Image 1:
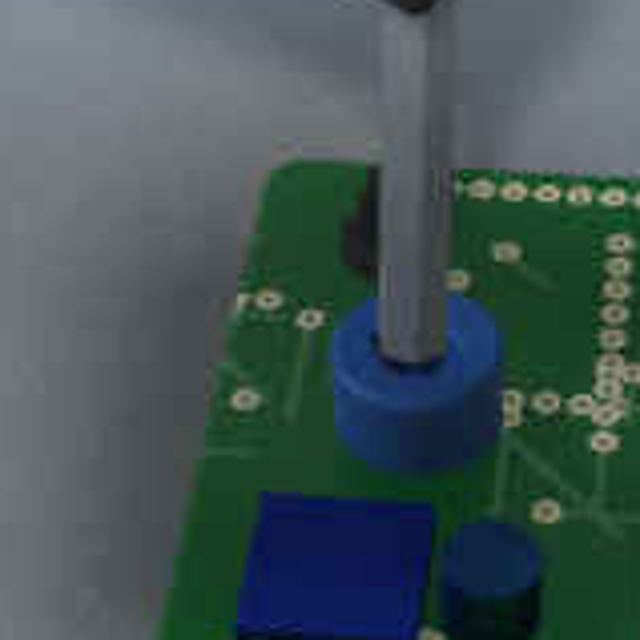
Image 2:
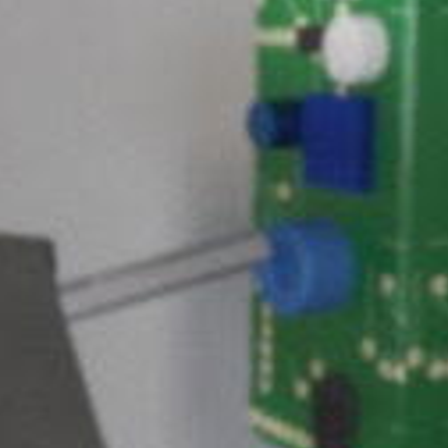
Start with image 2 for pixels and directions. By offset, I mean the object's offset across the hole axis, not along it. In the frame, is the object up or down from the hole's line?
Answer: It's up from the line in the frame.
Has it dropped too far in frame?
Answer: No
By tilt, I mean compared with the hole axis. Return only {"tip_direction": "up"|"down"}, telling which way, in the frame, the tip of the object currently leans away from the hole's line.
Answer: {"tip_direction": "up"}
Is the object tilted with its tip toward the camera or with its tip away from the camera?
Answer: It's tilted 3.7° with its tip toward the camera.
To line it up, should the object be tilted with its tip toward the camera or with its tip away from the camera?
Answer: Tilt it 3.7° with its tip away from the camera.
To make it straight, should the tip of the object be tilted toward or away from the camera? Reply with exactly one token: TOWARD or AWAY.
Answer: AWAY
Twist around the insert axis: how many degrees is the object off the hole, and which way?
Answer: 16.2°, clockwise
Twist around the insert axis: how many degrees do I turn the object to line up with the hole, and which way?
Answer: 16.2°, counterclockwise
